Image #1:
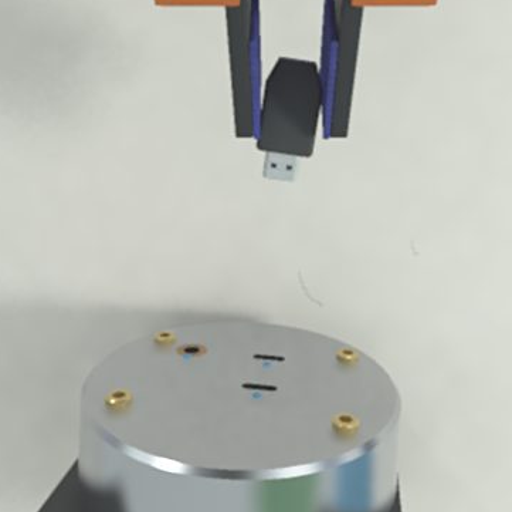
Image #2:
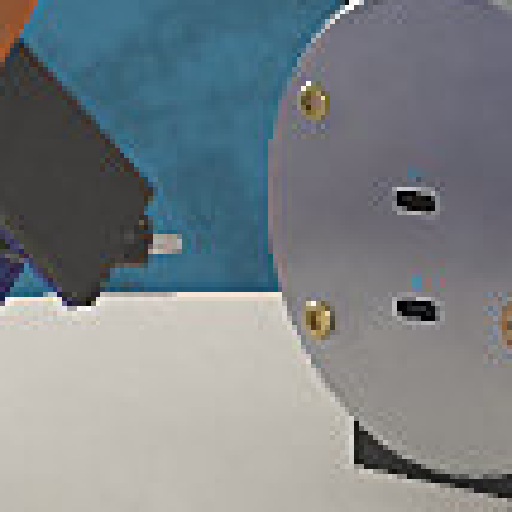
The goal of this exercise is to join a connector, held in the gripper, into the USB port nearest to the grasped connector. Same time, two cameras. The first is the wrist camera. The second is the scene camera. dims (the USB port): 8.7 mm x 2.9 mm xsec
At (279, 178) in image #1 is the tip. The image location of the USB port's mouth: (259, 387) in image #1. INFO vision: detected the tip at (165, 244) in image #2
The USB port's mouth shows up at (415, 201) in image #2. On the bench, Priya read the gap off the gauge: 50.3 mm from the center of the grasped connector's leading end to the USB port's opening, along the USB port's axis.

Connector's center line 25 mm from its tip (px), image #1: (295, 74)
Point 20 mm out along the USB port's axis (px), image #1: (263, 305)
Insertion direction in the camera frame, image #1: [-0.05, 1.00, 0.05]
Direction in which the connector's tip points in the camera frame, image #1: [-0.15, 0.96, 0.22]
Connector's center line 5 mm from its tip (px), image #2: (138, 242)
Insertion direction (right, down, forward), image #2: [0.78, -0.04, 0.62]
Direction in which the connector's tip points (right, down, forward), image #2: [0.85, 0.12, 0.52]
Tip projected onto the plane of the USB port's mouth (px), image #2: (404, 204)
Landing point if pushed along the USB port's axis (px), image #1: (269, 386)

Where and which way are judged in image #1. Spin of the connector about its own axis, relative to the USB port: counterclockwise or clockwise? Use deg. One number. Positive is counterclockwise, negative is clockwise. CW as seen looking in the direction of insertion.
7

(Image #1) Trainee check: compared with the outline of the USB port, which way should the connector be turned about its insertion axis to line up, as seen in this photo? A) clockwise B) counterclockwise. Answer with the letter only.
A

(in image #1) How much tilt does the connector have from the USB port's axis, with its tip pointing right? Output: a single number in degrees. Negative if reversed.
-6

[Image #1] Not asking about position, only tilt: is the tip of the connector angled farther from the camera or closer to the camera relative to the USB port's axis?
Farther

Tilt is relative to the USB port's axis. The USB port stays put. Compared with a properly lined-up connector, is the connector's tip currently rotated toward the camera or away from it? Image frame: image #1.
The tip is rotated 10° away from the camera.
